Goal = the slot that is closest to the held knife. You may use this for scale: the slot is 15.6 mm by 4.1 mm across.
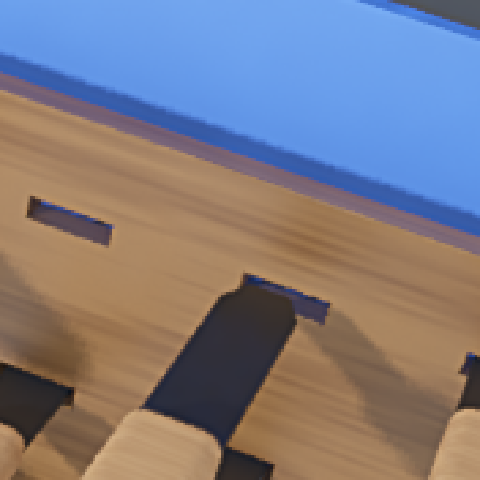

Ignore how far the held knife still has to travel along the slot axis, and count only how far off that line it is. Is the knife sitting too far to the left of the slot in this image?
Yes
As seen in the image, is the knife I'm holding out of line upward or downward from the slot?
upward
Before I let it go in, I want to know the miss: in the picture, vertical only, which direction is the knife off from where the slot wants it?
Up
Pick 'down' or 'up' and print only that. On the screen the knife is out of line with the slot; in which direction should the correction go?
down
